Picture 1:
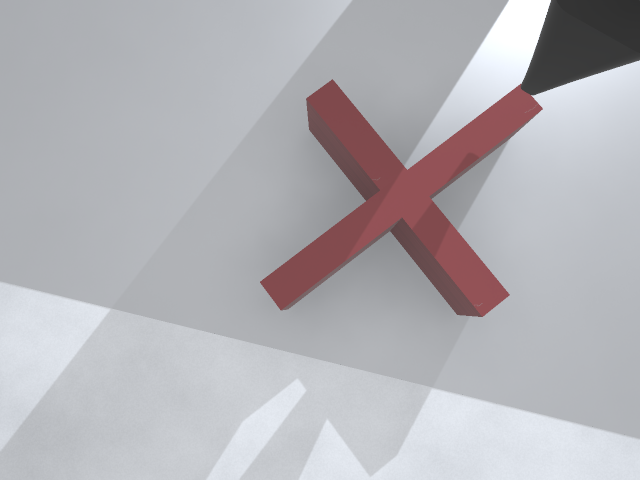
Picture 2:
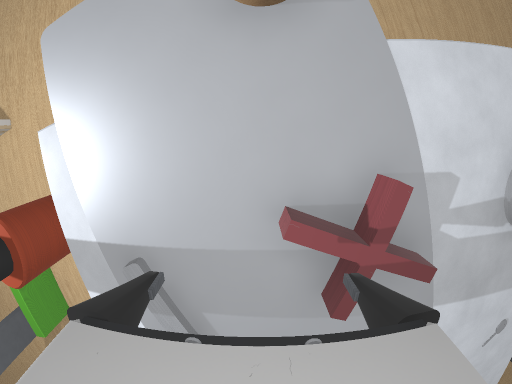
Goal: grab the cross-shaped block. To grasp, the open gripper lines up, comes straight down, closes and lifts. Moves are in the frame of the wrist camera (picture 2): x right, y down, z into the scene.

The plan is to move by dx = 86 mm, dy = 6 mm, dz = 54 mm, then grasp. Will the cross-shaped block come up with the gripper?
Yes
